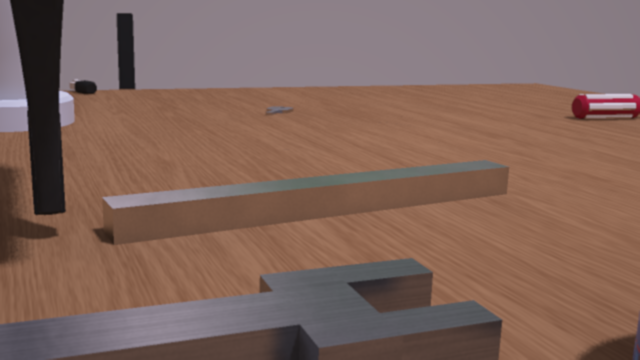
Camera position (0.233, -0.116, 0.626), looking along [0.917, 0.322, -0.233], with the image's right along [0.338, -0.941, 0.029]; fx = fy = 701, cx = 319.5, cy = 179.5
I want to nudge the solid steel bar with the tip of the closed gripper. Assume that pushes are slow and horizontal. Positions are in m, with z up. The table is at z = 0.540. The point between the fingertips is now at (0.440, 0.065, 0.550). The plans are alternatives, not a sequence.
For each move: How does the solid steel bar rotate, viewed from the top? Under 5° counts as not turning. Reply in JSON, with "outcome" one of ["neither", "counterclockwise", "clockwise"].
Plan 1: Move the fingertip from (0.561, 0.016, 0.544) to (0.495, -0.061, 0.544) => {"outcome": "clockwise"}
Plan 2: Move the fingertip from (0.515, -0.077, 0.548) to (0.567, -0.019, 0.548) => {"outcome": "counterclockwise"}
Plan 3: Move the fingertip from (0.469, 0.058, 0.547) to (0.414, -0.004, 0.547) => {"outcome": "counterclockwise"}
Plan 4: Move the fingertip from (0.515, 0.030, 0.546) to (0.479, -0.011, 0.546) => {"outcome": "counterclockwise"}
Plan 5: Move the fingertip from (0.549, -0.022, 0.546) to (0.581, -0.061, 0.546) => {"outcome": "neither"}
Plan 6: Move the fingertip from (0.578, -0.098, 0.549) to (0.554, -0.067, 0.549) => {"outcome": "neither"}
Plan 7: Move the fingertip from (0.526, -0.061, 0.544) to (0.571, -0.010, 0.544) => {"outcome": "counterclockwise"}
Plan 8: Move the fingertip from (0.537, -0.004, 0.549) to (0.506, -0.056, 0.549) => {"outcome": "clockwise"}
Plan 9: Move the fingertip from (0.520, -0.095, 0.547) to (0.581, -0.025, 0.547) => {"outcome": "counterclockwise"}
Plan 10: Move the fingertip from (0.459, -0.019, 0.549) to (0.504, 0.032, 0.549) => {"outcome": "clockwise"}
